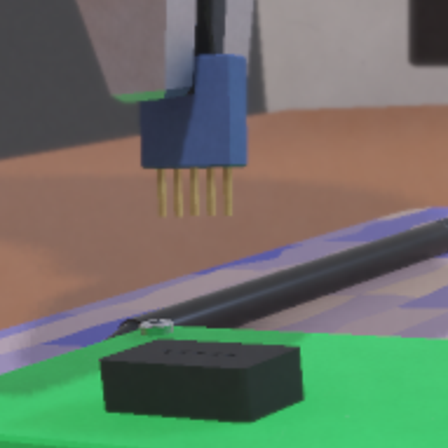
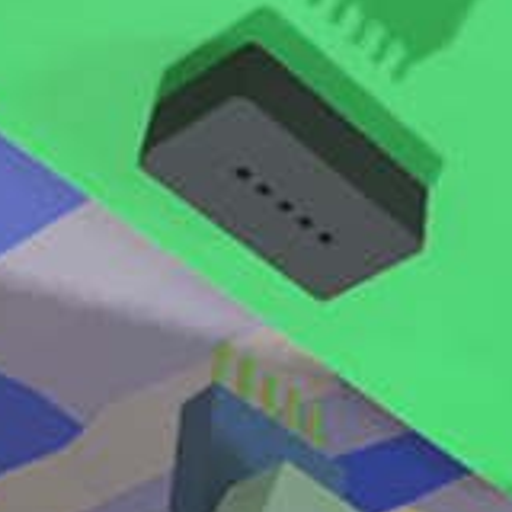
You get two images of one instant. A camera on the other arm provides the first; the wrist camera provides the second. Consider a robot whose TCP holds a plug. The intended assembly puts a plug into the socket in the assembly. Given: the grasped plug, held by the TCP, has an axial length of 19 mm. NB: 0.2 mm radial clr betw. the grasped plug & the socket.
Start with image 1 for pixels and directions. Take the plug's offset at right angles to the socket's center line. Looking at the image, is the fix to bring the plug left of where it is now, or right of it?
The fix is to bring it left.
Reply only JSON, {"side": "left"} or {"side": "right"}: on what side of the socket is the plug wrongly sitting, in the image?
{"side": "right"}
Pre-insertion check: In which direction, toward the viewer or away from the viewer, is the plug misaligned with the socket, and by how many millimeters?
Toward the viewer, 0.7 mm
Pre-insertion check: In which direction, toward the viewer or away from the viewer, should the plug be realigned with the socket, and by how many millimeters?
Away from the viewer, 0.7 mm
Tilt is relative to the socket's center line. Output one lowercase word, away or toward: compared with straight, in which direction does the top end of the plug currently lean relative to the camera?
away
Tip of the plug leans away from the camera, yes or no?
No
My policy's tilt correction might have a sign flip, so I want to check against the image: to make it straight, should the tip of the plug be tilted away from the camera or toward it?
The tip should be tilted away from the camera.
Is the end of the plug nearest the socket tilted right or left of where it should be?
left
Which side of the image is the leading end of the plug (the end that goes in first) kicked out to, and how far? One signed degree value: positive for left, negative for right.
4°
